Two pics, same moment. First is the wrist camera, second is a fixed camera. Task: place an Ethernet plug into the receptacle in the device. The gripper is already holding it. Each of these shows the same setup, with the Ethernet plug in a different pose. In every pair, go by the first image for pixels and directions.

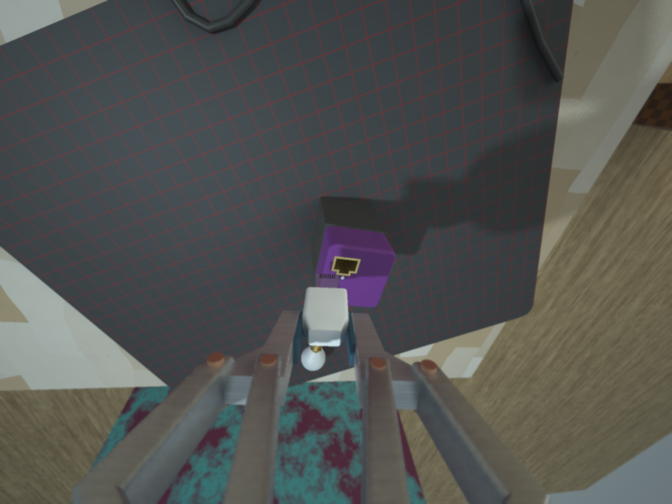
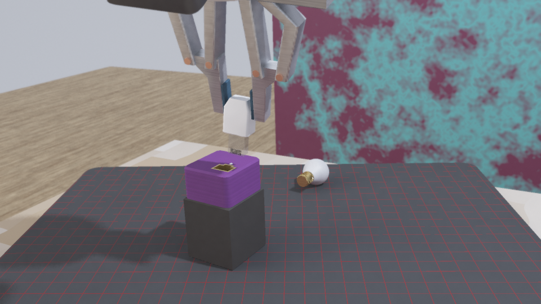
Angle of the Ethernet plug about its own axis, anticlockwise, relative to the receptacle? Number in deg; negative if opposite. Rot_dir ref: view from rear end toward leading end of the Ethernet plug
9.1
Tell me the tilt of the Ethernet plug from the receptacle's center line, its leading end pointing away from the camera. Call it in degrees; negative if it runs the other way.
2.2
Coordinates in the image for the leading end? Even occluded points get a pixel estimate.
(327, 278)
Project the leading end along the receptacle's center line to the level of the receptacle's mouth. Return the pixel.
(325, 265)
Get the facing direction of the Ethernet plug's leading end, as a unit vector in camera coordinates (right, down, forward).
[0.00, -0.51, 0.86]

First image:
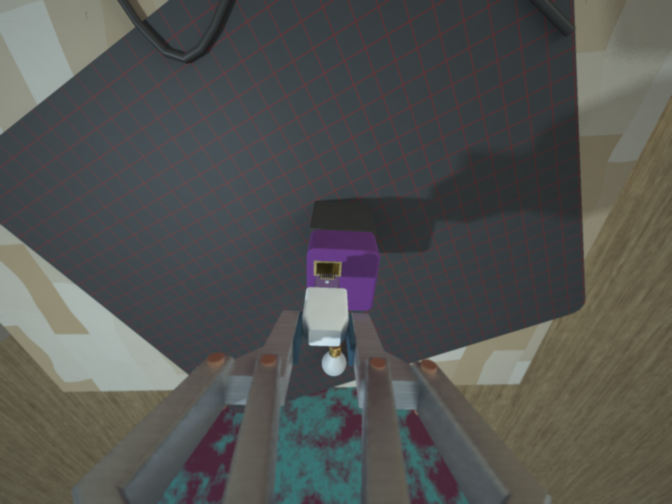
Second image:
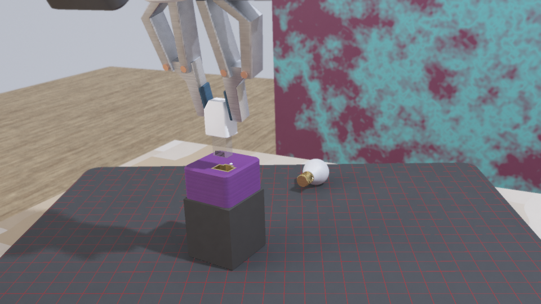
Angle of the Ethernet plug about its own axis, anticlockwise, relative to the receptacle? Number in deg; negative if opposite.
0.0
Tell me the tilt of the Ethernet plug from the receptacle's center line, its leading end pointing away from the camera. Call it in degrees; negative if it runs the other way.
0.0
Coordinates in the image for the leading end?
(327, 278)
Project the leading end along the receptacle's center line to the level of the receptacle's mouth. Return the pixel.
(327, 268)
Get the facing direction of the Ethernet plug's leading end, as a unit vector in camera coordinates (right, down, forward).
[0.00, -0.51, 0.86]

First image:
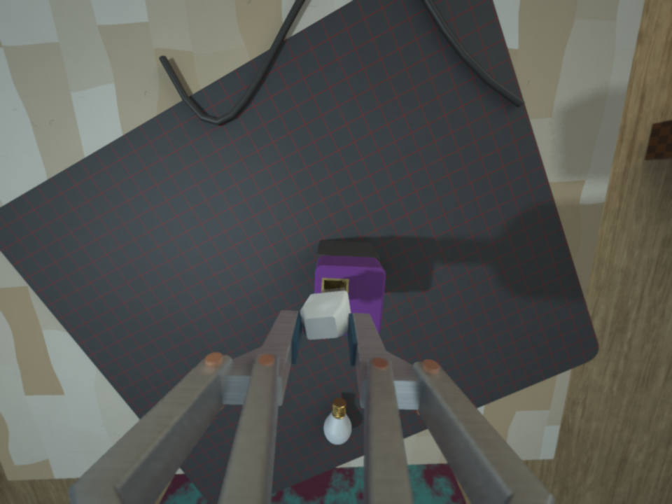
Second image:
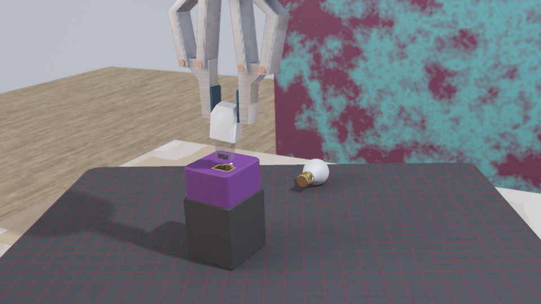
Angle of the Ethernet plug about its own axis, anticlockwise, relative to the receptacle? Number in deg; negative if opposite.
11.6
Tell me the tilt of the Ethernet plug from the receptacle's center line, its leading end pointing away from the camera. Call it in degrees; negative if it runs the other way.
2.7
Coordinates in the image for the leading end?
(334, 294)
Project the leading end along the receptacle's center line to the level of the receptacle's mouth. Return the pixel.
(334, 289)
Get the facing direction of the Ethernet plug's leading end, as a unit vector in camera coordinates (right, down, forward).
[0.13, -0.19, 0.97]
